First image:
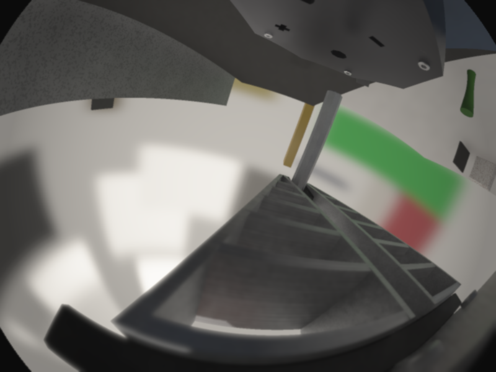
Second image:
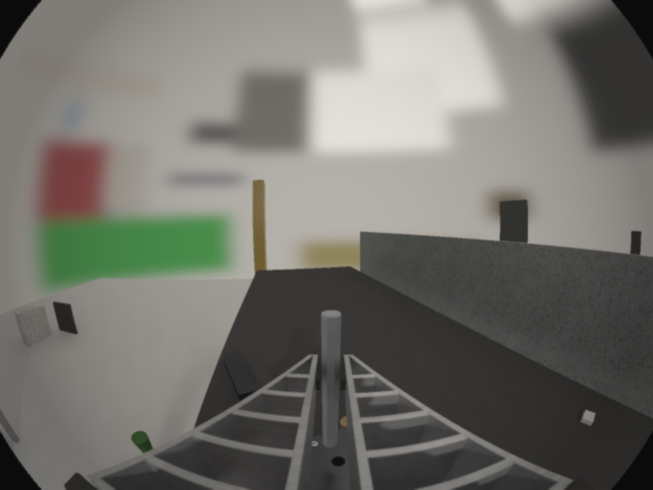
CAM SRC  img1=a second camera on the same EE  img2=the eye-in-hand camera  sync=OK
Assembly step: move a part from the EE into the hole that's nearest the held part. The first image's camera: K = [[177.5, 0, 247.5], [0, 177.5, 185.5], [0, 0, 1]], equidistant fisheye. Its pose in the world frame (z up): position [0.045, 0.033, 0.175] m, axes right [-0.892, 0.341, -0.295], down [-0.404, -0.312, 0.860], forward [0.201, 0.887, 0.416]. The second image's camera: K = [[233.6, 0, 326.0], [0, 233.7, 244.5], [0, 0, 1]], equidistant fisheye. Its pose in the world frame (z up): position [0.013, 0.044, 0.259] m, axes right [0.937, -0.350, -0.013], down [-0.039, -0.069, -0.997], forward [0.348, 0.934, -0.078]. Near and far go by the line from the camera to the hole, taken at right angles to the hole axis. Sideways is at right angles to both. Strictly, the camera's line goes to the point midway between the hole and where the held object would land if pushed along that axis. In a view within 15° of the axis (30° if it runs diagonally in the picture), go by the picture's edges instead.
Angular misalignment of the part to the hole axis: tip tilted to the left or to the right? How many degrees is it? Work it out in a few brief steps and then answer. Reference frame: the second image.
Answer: Tip at [330, 442]
50 mm back along its center line: [330, 367]
If it were straight, that would be at [329, 367]
The difference has a component of 1.5 px to the right
At about 2.58 px/mm, that's 1.5 / 2.58 = 0.6 mm
Its back end leans asin(0.6 / 50) = 1° that way, so its tip points to the left
=> Left, 1 degree
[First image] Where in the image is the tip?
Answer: [335, 93]
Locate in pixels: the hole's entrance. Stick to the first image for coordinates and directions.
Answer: [338, 54]
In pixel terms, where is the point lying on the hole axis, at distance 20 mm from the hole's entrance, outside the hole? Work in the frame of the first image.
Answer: [326, 91]
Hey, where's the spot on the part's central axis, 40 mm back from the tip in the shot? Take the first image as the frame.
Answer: [304, 171]
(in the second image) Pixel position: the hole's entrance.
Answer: [338, 461]
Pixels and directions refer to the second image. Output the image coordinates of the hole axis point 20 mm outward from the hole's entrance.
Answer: [338, 441]
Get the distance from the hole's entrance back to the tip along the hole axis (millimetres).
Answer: 18.8 mm
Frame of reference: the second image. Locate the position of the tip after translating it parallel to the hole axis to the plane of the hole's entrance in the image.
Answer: [330, 461]
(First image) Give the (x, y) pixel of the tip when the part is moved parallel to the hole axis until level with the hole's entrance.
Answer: [346, 59]
